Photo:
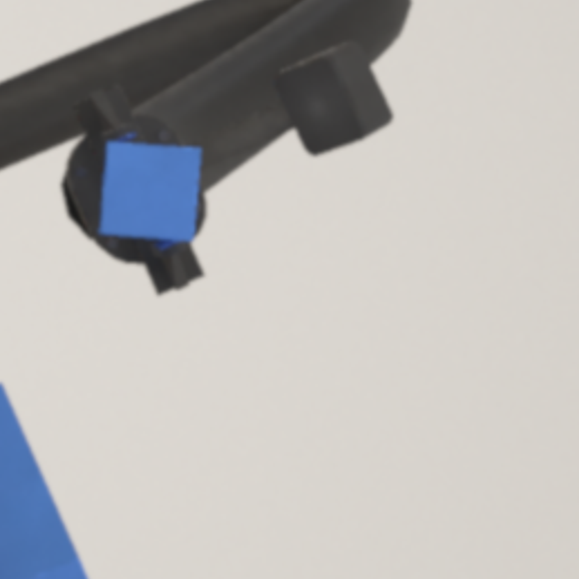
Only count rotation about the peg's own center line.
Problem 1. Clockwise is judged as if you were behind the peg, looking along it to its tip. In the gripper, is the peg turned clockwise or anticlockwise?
Anticlockwise
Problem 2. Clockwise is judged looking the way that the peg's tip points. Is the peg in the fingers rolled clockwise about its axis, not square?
No
